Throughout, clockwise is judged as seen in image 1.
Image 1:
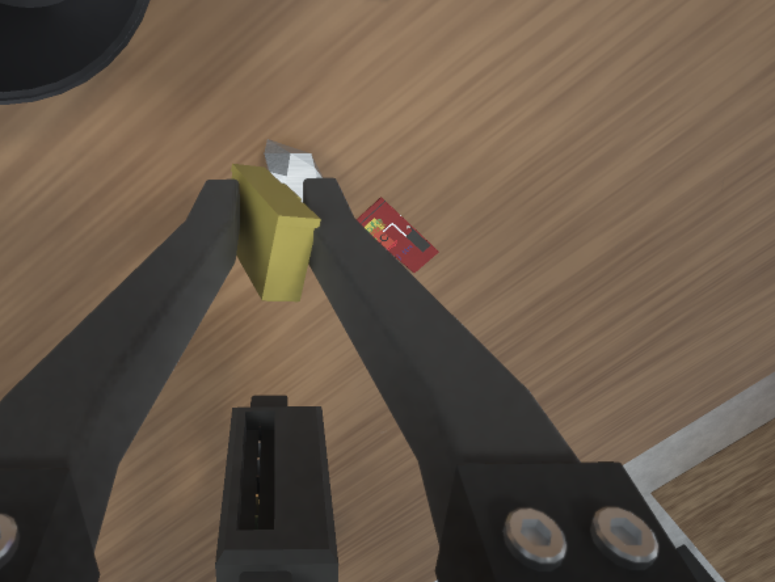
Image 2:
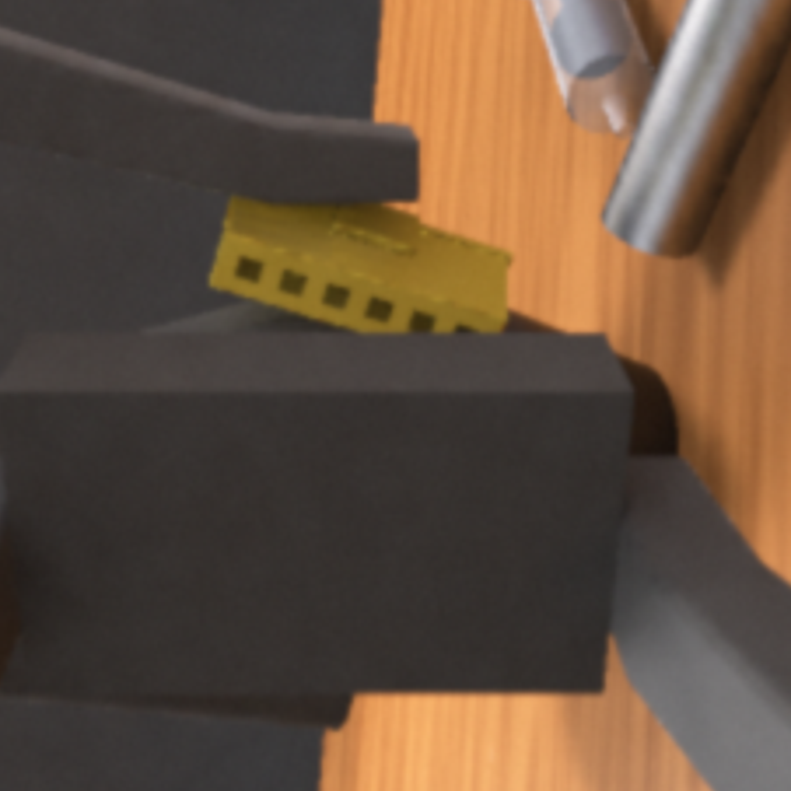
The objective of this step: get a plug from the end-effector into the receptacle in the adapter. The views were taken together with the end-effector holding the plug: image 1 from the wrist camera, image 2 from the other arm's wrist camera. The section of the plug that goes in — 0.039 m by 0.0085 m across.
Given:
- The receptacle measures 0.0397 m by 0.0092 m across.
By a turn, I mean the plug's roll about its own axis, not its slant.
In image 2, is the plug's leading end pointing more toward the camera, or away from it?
Toward
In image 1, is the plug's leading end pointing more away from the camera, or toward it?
Away
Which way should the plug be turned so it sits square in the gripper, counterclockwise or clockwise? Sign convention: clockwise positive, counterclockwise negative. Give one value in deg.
18
